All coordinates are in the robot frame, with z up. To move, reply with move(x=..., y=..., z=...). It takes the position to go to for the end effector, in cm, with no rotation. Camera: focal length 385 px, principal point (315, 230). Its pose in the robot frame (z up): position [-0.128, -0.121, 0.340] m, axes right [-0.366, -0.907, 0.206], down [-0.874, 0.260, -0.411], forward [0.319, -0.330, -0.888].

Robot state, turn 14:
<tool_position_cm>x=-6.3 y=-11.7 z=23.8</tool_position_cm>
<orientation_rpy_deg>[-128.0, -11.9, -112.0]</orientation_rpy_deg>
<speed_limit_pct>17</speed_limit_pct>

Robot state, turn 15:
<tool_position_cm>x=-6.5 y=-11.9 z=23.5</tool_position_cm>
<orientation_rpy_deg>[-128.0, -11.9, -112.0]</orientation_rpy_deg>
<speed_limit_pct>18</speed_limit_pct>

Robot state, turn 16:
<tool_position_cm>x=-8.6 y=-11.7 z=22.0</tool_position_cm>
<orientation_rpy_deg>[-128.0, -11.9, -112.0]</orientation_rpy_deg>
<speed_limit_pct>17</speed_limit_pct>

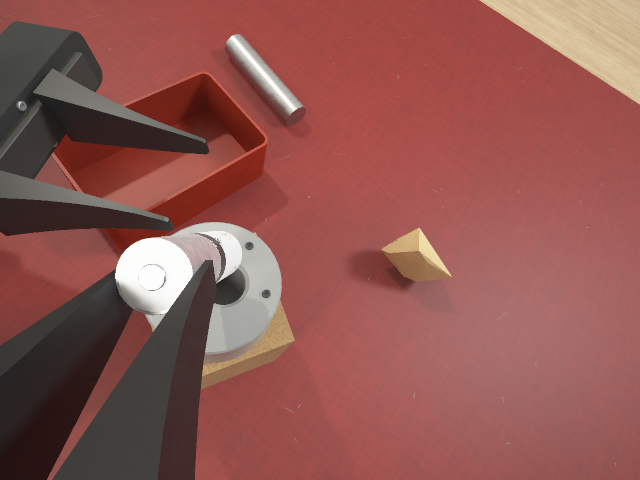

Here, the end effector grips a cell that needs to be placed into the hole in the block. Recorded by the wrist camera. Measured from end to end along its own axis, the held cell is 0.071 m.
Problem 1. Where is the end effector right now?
x=-8.6 y=-11.7 z=22.0
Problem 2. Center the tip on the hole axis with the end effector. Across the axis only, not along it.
move(x=-9.2, y=-11.7, z=22.0)
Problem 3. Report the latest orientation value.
[-128.0, -11.9, -112.0]
